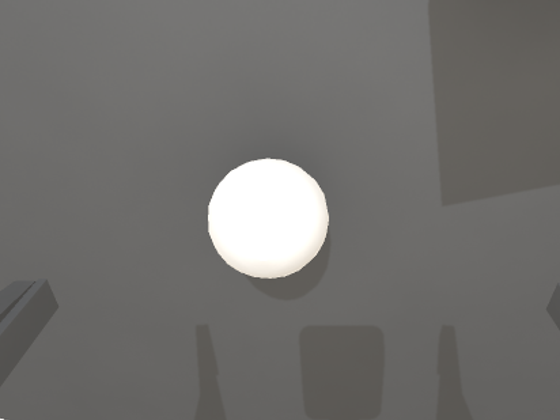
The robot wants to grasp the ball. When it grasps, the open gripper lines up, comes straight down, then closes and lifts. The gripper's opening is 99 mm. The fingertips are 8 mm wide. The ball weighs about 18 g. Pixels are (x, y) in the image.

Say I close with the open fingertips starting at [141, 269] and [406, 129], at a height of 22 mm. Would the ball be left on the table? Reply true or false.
false
